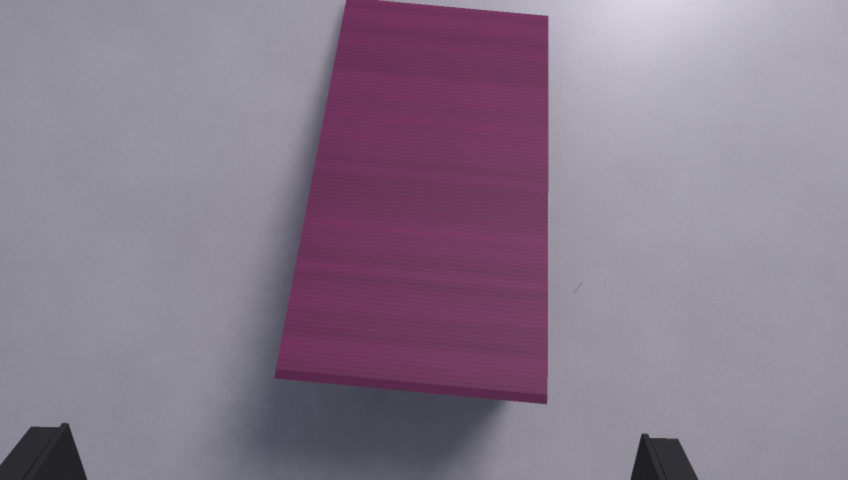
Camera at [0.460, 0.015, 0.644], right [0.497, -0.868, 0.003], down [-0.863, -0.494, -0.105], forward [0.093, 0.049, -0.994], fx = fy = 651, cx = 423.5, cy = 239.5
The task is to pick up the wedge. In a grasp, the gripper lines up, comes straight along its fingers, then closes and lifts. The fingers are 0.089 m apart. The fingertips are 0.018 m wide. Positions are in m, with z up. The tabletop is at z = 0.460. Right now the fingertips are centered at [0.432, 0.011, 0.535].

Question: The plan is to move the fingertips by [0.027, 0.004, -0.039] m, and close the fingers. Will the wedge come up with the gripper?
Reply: Yes

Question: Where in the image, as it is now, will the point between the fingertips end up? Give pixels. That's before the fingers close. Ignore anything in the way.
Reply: [421, 309]

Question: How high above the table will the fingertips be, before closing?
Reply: 0.036 m

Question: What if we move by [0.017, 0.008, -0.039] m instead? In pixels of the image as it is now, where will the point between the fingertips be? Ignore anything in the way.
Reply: [381, 339]
